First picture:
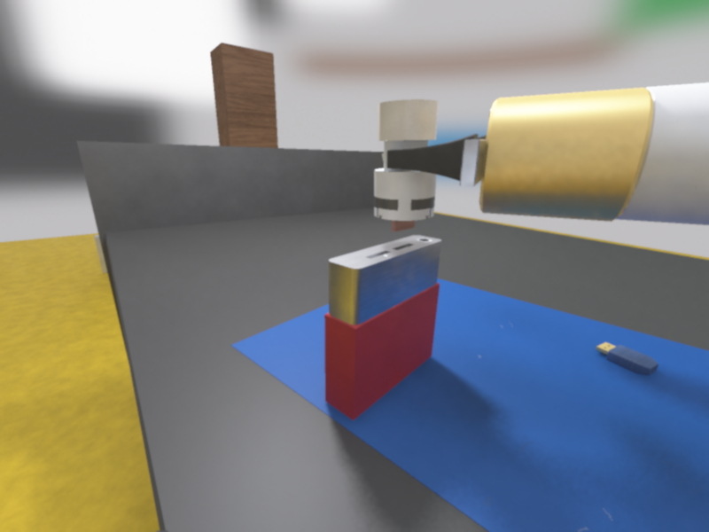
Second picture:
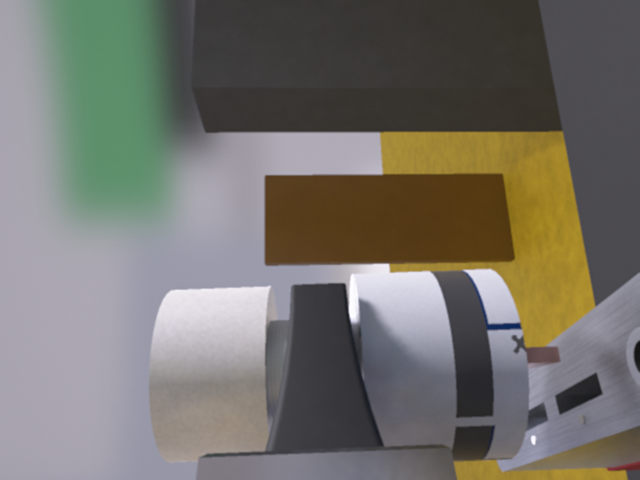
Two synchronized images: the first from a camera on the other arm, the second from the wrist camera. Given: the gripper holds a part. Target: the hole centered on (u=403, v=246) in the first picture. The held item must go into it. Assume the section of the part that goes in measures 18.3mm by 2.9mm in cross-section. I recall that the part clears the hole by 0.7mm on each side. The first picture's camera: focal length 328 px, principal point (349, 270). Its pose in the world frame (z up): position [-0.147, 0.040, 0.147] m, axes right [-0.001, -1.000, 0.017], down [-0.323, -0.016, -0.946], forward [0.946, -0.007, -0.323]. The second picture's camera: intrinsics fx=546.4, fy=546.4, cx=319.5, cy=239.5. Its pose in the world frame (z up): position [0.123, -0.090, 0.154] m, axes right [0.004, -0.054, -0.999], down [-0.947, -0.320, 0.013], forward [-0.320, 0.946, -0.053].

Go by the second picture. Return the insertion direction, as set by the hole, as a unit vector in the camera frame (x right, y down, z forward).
[1.00, -0.01, 0.05]

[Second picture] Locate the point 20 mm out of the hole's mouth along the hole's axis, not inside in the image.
(482, 397)

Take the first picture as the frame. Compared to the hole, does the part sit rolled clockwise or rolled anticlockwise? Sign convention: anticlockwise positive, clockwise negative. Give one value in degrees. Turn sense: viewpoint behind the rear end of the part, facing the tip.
-10.8

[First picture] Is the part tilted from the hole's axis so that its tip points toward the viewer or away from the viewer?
Away

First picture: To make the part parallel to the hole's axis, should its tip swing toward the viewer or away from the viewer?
Toward

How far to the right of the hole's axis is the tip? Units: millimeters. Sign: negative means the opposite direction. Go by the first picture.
-1

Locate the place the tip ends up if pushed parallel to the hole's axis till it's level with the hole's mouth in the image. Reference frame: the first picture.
(402, 243)

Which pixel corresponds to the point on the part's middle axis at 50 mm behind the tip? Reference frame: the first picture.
(406, 147)

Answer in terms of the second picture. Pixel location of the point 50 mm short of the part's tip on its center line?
(293, 368)

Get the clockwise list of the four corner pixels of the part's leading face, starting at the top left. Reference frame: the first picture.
(391, 231), (410, 227), (413, 227), (395, 232)

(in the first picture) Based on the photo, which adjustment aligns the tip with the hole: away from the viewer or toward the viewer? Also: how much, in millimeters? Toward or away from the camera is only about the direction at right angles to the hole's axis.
Toward, 9 mm

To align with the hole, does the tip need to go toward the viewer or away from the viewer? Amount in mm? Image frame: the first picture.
Toward, 9 mm

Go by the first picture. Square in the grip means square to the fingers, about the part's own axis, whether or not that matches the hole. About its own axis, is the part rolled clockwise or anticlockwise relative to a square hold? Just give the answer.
Clockwise

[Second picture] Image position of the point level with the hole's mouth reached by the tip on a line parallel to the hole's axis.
(585, 357)

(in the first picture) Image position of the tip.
(403, 229)

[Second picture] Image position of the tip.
(541, 359)

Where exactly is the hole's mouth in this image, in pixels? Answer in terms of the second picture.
(576, 395)

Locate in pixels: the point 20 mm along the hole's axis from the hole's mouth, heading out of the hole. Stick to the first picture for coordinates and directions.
(405, 215)

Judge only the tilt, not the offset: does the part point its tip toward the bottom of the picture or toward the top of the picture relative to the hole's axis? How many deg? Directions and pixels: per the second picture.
Up, 0.6°
